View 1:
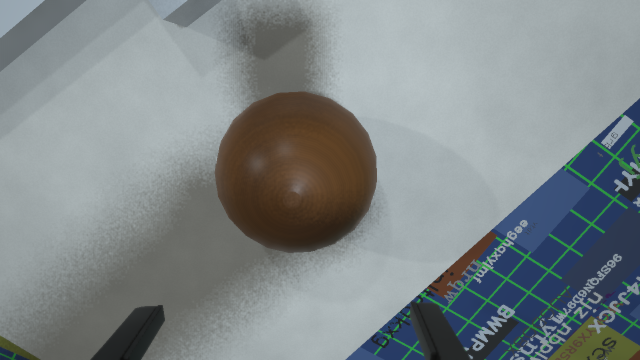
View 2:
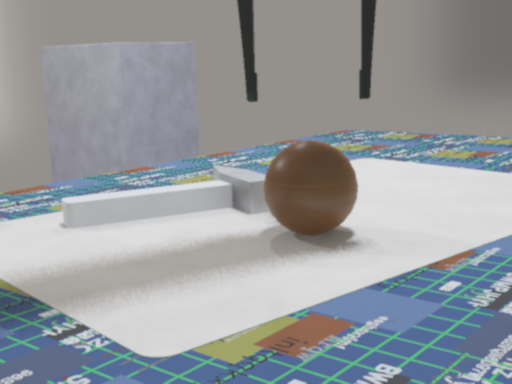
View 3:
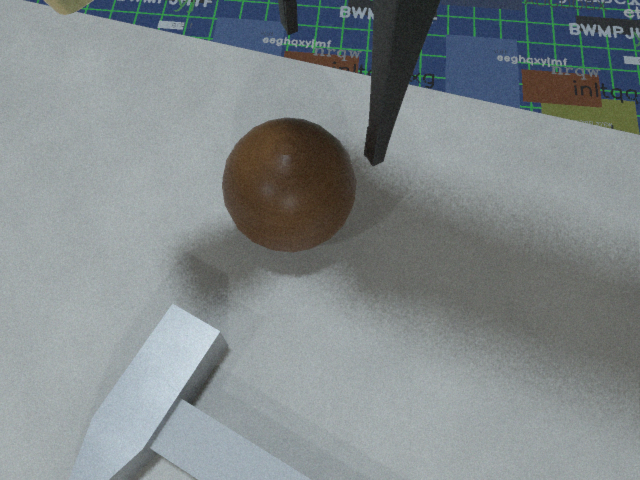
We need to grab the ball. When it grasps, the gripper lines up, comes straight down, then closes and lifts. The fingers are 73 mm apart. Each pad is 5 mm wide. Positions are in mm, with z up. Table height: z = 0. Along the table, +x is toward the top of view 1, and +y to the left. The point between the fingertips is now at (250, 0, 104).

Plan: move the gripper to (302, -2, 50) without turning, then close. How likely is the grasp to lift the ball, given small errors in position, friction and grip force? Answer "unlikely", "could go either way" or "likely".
unlikely

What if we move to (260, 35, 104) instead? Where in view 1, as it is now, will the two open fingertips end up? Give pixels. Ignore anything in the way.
(37, 283) and (290, 280)

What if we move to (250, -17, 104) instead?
(221, 312) and (466, 308)

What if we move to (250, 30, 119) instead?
(22, 349) and (305, 345)

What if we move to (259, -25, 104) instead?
(244, 286) and (495, 283)
